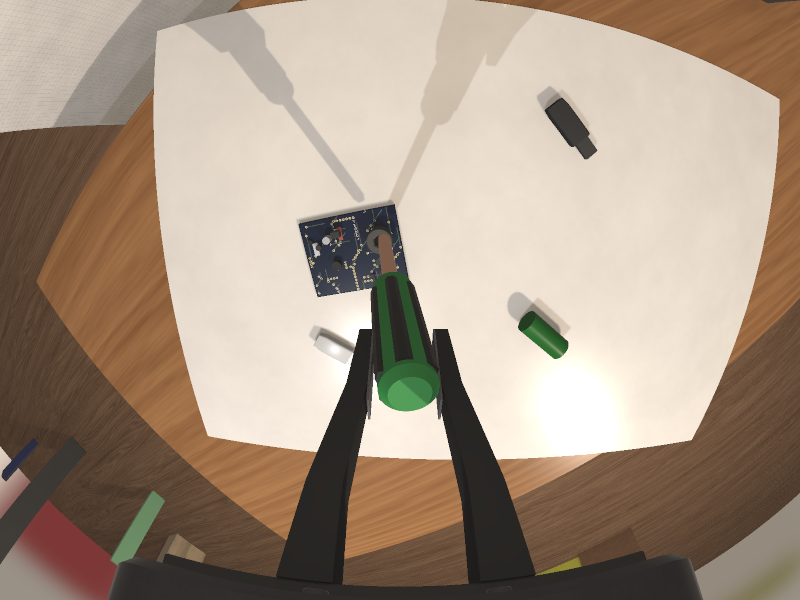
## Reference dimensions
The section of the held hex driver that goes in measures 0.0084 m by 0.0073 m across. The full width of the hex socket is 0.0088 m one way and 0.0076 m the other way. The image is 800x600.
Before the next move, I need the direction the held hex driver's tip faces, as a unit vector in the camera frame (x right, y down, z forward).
[-0.09, -0.44, 0.89]

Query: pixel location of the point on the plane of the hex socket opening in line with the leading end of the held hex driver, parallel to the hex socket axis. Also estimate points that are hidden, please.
[385, 235]

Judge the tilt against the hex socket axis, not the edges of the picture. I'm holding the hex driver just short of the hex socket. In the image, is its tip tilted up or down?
Up

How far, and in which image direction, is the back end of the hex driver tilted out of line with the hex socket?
7° to the right

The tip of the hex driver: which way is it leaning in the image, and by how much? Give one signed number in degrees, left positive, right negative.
7°

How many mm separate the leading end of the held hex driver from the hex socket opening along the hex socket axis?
Unclear from nearly end-on: probably 0 to 20 mm. A look from the side would settle it.

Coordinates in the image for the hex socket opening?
[379, 241]

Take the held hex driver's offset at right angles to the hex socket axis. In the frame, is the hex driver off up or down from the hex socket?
up

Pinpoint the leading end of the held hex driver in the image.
[383, 239]

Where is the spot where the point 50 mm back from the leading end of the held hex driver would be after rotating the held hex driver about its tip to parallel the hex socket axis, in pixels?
[377, 259]

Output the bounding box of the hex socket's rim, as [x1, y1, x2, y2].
[373, 236, 384, 247]

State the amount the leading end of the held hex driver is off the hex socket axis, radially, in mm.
6.3 mm
